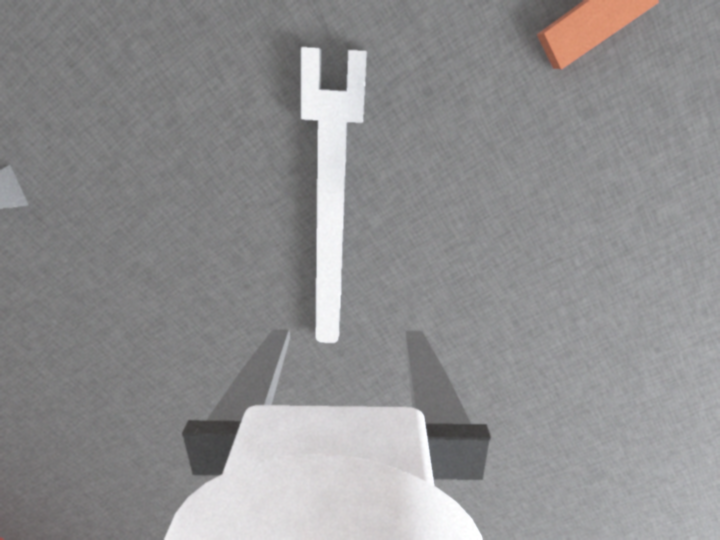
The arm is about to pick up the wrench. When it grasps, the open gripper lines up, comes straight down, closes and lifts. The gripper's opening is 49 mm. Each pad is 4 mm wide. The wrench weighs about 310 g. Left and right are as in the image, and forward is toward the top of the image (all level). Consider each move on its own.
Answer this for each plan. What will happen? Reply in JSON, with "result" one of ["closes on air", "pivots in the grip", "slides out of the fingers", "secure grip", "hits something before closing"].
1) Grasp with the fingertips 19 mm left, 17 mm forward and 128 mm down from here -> {"result": "secure grip"}
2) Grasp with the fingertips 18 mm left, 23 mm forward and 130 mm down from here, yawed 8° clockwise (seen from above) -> {"result": "secure grip"}
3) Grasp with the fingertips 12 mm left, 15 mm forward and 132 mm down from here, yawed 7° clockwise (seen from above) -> {"result": "secure grip"}
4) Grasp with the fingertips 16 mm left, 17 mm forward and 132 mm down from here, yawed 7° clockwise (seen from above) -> {"result": "secure grip"}
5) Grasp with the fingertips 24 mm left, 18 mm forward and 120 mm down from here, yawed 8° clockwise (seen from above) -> {"result": "closes on air"}
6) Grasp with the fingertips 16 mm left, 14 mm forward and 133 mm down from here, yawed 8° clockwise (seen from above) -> {"result": "secure grip"}
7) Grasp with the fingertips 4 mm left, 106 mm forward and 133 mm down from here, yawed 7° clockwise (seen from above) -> {"result": "hits something before closing"}
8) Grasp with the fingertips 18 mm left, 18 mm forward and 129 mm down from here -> {"result": "secure grip"}
